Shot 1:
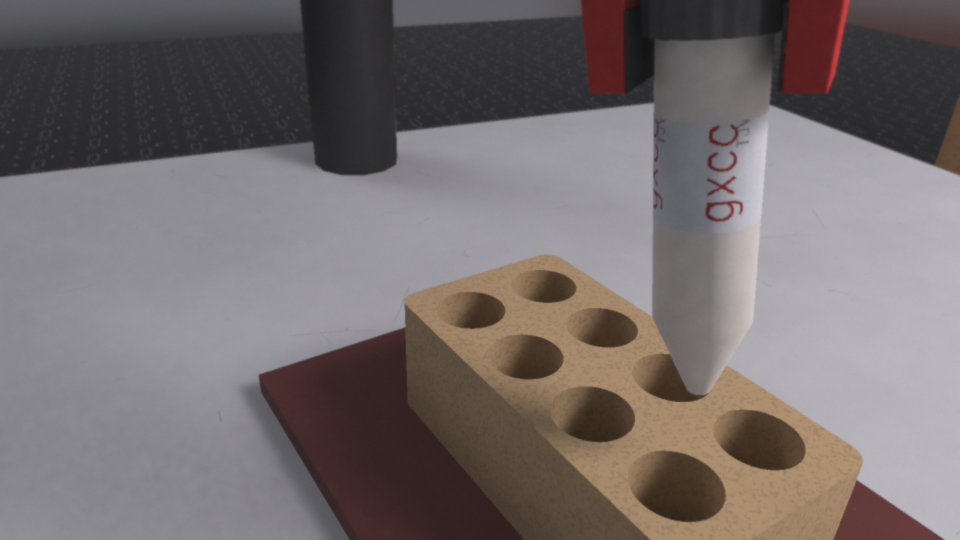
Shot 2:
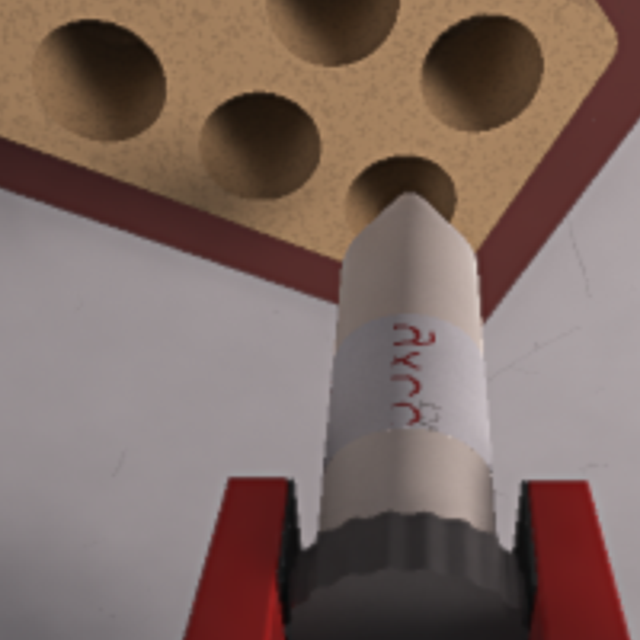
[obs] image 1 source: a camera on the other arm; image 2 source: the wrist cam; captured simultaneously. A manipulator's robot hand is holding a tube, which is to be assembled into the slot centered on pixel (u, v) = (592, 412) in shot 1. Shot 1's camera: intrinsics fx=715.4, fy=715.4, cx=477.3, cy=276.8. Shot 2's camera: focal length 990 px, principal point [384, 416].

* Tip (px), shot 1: [698, 388]
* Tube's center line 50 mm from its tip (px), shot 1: [705, 220]
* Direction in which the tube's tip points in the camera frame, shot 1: [0.09, 0.91, 0.41]
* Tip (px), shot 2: [409, 206]
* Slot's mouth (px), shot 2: [260, 148]
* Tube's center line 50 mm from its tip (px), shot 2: [408, 367]
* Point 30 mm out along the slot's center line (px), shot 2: [265, 228]
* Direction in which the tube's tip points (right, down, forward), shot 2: [0.02, -0.70, 0.72]
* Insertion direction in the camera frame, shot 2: [-0.12, -0.71, 0.69]
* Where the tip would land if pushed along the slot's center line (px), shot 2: [395, 148]
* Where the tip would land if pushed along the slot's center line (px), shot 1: [684, 449]
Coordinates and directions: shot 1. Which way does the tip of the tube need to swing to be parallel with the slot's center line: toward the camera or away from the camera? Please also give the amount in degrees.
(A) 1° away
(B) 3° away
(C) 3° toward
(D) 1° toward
B
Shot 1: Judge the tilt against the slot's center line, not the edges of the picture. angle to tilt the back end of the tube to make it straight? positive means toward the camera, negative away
+3°
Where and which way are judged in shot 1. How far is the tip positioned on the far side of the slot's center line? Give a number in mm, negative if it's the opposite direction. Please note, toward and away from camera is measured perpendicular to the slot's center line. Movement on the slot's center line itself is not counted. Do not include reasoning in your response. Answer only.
-7.7
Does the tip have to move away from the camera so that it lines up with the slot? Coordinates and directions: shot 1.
Yes
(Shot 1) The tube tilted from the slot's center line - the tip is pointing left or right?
Right
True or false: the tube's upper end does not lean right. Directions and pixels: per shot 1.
true
